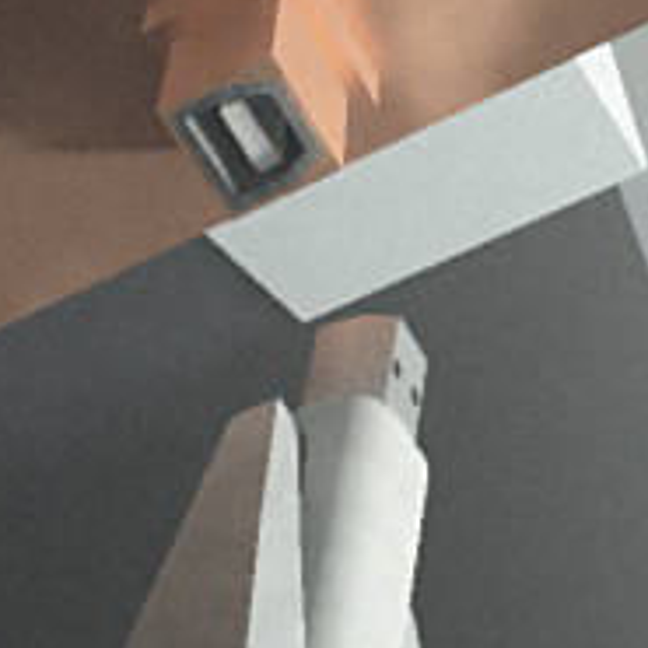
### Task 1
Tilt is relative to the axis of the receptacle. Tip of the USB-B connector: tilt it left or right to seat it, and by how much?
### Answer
Left by 5°
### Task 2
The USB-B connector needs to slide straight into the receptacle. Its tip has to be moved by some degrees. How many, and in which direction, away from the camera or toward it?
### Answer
10 degrees, away from the camera.
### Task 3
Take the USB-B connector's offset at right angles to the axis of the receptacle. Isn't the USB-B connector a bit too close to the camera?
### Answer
No
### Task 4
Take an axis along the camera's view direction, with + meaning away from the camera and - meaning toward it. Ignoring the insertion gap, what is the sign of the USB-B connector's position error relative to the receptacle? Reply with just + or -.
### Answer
+
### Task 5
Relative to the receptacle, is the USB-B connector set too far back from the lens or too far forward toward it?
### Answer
Too far back from the lens, 16.8 mm.
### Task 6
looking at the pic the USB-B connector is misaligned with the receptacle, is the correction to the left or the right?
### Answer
to the left
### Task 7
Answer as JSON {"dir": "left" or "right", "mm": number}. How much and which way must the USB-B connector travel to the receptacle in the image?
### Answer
{"dir": "left", "mm": 12.2}
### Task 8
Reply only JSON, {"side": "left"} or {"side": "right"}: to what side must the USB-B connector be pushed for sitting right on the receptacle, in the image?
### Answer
{"side": "left"}
